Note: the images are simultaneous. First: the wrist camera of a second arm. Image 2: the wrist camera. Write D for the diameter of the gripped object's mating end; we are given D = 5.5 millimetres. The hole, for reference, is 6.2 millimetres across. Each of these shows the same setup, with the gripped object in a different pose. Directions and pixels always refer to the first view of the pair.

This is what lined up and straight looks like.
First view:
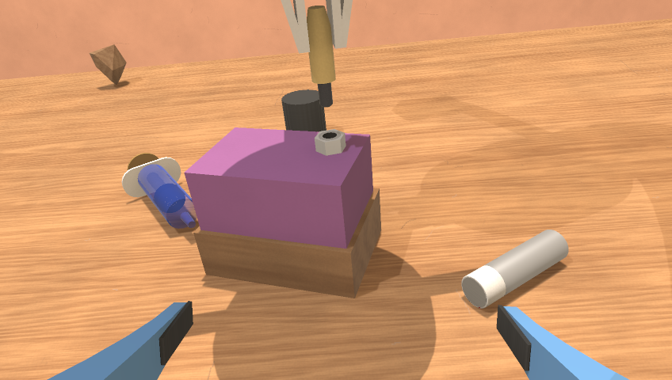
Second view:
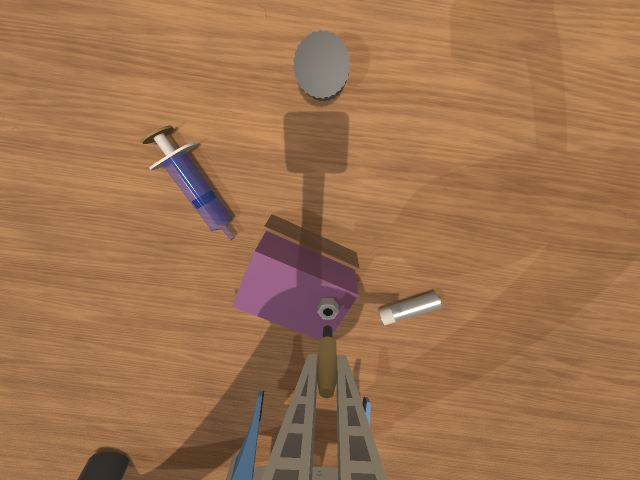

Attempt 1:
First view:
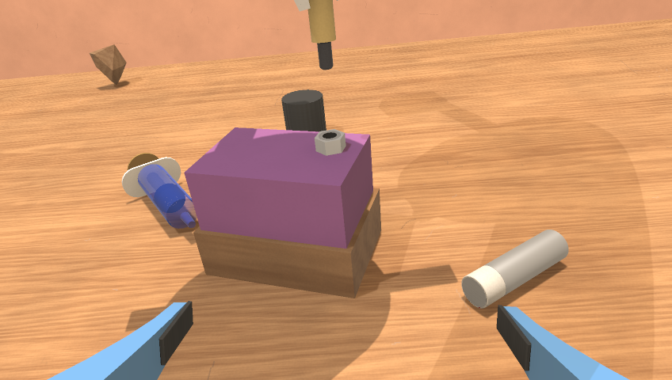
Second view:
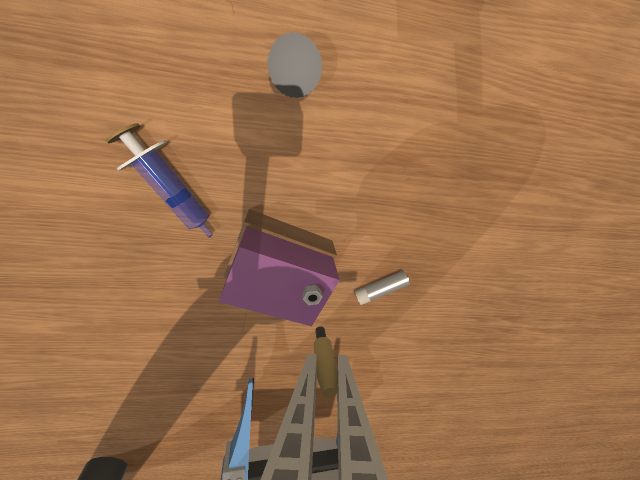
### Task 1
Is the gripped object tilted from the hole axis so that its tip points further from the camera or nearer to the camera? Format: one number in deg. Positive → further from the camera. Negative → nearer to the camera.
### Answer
-4

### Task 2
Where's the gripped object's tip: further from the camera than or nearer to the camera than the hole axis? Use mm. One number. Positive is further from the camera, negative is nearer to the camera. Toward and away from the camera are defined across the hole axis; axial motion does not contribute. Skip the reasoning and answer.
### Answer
1.7
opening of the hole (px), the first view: (329, 135)

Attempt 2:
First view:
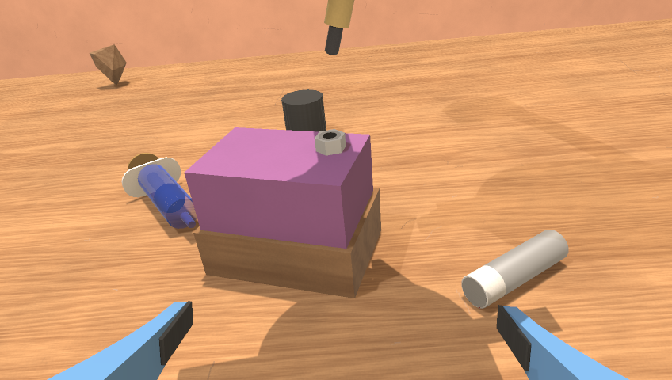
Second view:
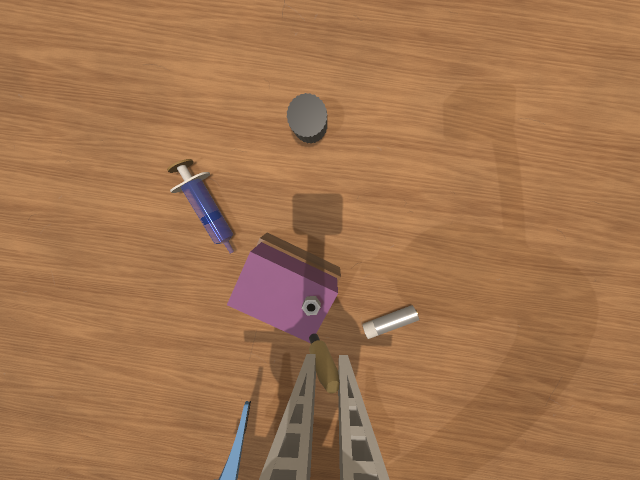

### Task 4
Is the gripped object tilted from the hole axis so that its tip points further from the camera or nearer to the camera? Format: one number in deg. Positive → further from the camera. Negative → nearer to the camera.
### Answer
-2
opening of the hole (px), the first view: (329, 135)

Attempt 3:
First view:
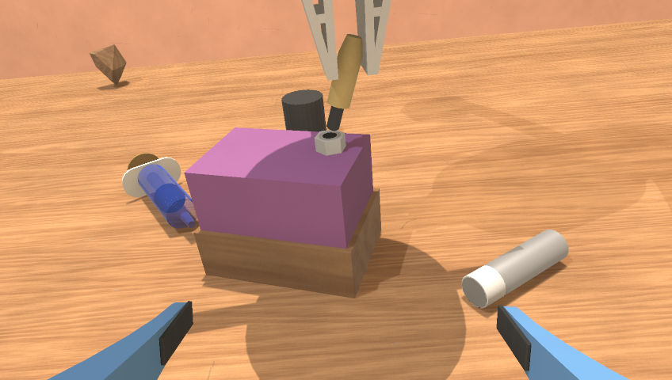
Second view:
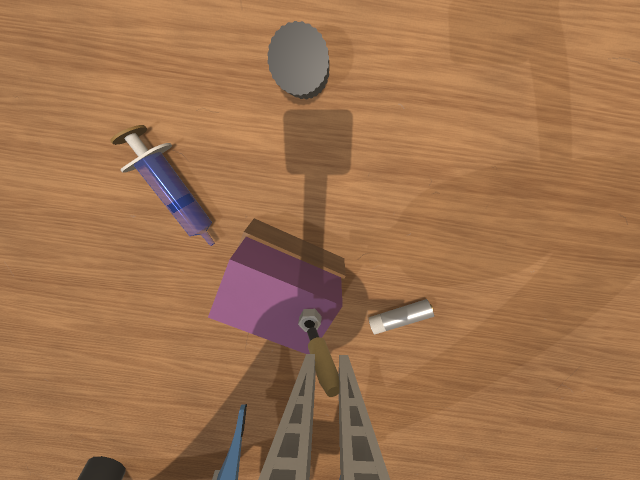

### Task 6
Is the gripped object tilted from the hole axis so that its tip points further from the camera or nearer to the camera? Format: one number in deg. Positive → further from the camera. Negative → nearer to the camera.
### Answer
-3

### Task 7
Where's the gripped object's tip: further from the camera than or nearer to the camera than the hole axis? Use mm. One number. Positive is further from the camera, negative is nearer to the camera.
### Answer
-1.1
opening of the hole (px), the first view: (329, 135)

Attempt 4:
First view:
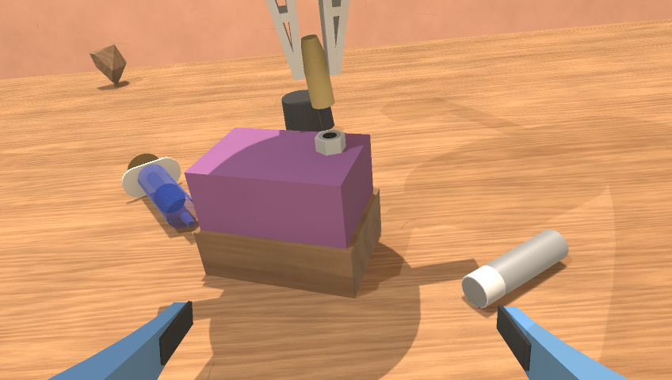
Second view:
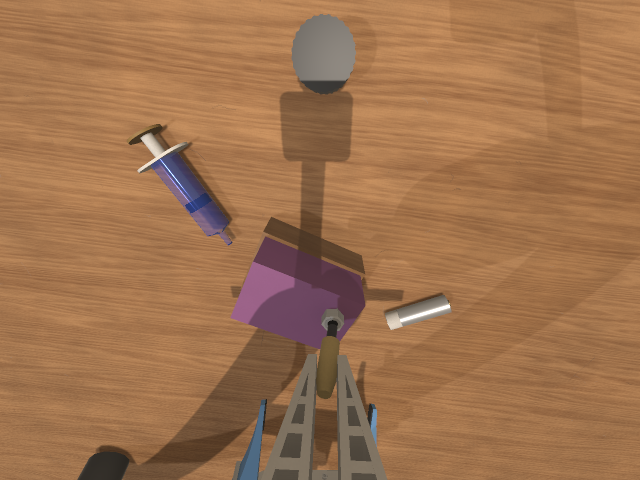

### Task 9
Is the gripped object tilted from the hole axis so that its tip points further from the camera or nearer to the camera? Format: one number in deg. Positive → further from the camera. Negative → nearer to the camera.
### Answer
2

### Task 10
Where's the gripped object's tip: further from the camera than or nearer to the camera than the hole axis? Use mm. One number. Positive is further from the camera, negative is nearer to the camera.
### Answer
1.3
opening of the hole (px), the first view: (329, 135)
